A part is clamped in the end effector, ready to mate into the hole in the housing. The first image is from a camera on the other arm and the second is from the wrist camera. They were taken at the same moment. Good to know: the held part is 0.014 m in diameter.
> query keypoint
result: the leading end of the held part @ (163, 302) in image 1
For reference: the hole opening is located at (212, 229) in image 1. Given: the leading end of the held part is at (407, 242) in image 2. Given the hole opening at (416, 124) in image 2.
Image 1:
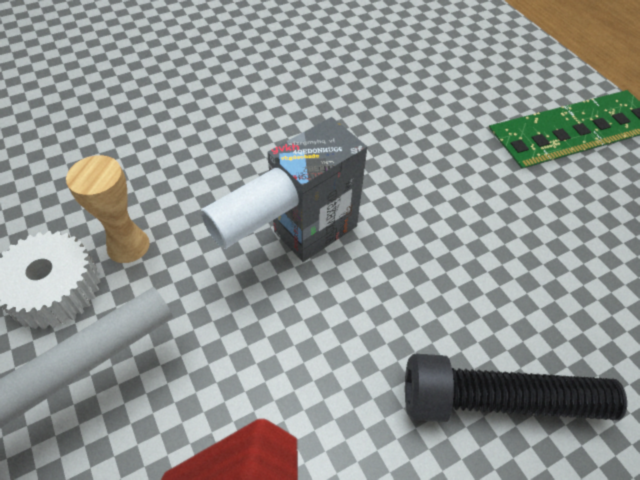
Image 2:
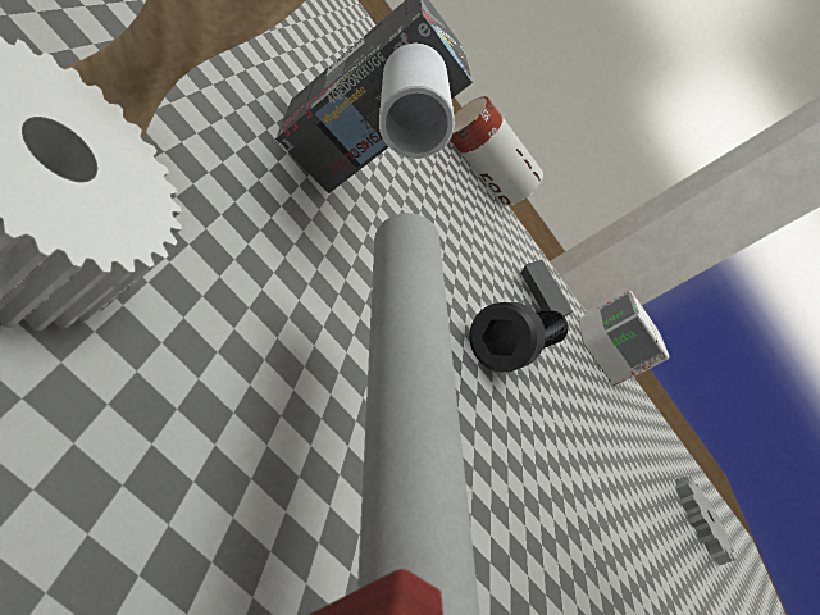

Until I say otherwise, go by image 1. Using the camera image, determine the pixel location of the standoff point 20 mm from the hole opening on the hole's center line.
(167, 256)
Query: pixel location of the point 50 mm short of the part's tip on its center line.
(32, 383)
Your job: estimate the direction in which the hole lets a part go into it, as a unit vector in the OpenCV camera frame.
[0.77, -0.51, 0.38]
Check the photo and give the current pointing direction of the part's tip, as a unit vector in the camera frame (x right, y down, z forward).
[0.77, -0.50, 0.39]
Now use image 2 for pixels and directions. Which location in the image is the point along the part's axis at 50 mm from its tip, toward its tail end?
(412, 412)
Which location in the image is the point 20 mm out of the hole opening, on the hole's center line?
(418, 159)
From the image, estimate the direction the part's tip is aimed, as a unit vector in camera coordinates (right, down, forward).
[-0.02, -0.60, 0.80]
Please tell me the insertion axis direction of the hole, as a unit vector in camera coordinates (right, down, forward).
[-0.01, -0.60, 0.80]
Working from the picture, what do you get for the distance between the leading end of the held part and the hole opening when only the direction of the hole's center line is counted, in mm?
30.0 mm
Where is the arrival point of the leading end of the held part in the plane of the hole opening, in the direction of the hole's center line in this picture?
(406, 179)
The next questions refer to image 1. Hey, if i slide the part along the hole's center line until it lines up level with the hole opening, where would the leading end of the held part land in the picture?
(229, 261)
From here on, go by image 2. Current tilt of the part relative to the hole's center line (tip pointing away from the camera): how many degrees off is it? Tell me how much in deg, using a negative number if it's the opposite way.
0
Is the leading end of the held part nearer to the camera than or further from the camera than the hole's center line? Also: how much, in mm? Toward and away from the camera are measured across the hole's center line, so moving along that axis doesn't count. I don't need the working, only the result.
further, 14.2 mm
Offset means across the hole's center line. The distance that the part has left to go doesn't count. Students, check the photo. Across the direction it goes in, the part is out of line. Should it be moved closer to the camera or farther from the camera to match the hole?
Closer
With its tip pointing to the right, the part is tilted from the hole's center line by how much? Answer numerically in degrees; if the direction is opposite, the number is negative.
-1
